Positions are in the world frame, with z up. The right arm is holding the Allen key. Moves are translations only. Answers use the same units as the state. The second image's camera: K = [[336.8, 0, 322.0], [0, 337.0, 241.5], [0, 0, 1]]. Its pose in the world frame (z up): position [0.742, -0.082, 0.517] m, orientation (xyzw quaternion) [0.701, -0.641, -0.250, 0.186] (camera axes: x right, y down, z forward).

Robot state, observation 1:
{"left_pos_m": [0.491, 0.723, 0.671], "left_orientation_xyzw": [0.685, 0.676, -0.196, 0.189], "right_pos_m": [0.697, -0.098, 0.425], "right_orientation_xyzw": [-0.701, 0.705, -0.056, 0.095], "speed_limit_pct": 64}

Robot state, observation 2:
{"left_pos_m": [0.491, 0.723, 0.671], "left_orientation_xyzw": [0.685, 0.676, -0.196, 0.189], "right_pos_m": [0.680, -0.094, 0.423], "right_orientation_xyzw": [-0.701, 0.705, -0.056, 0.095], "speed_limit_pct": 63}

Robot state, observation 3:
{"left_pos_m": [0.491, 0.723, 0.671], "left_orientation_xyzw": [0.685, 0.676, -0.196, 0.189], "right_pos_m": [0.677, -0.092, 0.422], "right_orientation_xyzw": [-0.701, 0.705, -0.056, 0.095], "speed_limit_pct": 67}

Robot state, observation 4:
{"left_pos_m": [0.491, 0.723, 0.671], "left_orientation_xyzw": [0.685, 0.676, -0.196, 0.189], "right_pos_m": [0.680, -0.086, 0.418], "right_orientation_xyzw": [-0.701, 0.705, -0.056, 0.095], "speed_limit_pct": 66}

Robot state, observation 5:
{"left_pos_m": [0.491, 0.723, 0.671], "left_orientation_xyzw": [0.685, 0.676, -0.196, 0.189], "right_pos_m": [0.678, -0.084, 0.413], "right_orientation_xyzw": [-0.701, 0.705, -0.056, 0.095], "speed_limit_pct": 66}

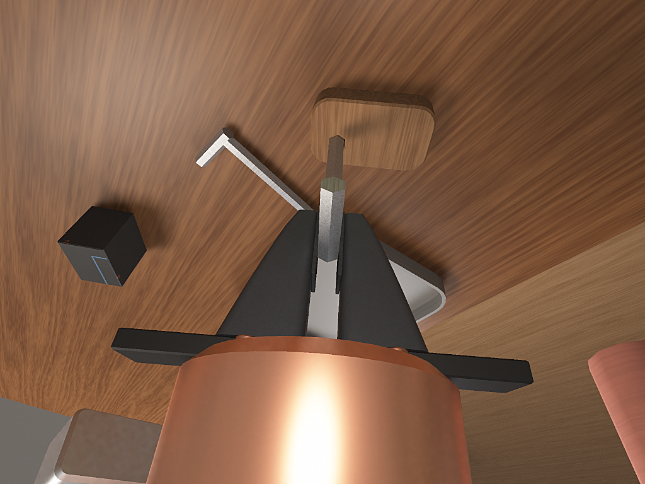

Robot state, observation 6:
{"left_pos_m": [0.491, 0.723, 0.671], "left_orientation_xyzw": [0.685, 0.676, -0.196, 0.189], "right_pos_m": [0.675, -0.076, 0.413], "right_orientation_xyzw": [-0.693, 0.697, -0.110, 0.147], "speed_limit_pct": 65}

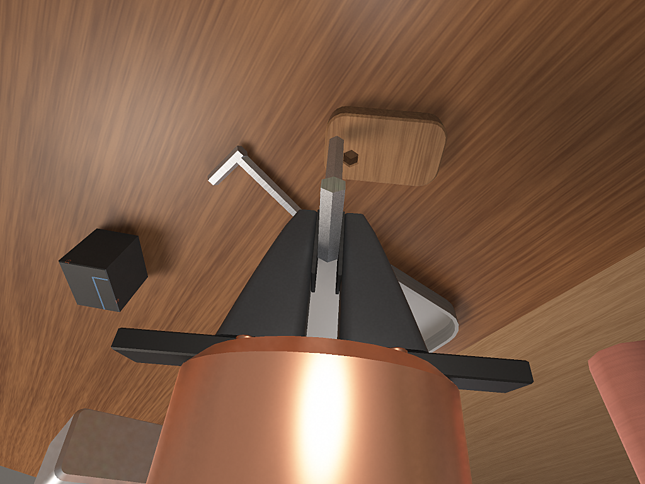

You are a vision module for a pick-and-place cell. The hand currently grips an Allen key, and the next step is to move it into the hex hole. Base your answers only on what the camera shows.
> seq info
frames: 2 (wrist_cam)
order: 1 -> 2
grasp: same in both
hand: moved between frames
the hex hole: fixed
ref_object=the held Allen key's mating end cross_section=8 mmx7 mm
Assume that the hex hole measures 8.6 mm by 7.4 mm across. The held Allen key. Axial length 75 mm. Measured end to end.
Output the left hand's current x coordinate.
0.491
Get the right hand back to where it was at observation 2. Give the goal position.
[0.680, -0.094, 0.423]
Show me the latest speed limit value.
65%
